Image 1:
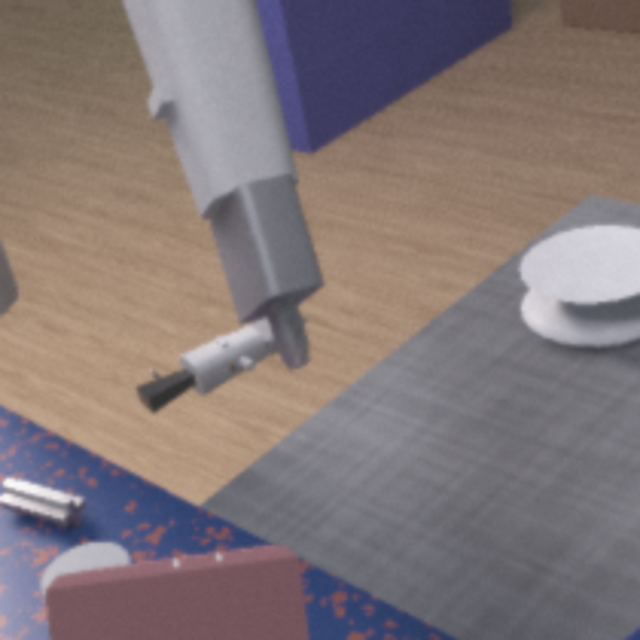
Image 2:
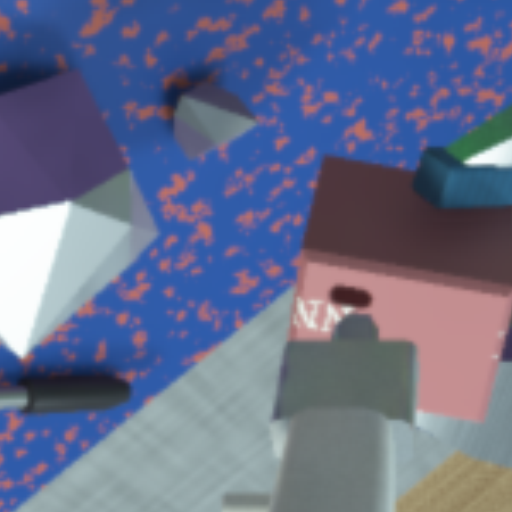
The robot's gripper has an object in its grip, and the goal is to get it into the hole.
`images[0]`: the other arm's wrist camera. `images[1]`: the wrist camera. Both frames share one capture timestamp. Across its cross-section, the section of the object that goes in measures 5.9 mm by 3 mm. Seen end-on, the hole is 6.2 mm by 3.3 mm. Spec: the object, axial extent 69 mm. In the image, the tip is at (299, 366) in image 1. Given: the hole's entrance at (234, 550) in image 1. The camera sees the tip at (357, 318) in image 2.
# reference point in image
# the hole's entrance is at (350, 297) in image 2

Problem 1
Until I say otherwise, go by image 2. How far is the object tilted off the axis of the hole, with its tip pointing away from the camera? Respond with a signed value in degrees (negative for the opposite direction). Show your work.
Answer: If it were straight, the object would be seen about 34° from end-on
It's seen about 43° from end-on
Its rear end leans 43 - 34 = 9° away from the camera, so its tip points toward the camera
Answer: -9
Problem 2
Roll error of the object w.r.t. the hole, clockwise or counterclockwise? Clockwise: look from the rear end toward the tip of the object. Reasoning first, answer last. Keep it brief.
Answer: Across its tip, its midline runs from (342, 318) to (372, 318)
Matched to the hole, that would run from (342, 316) to (371, 321)
So it's rolled about 12° counterclockwise
Answer: Counterclockwise
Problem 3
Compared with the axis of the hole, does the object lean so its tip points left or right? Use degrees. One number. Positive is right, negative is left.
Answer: -2
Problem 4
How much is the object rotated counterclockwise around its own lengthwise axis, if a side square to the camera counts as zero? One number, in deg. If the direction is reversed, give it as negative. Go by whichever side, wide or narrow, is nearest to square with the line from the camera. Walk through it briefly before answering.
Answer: Across its tip, its midline runs from (342, 318) to (372, 318)
Square to the camera, that would run from (342, 316) to (372, 320)
So it's rolled about 9° counterclockwise
Answer: 9
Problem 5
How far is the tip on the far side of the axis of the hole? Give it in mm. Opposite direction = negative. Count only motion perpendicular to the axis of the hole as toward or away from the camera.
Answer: -10.1
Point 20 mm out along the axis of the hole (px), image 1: (213, 379)
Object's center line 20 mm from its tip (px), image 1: (250, 205)
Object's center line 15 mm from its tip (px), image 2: (346, 405)
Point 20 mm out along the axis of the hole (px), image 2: (335, 380)
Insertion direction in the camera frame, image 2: [0.04, -0.58, 0.81]
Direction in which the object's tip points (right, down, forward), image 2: [0.04, -0.71, 0.71]
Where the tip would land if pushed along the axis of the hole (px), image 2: (370, 238)
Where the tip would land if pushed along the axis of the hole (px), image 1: (321, 539)
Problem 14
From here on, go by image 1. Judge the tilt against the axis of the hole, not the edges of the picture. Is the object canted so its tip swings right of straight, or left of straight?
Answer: Right
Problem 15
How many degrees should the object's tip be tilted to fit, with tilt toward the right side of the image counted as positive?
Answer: -9°
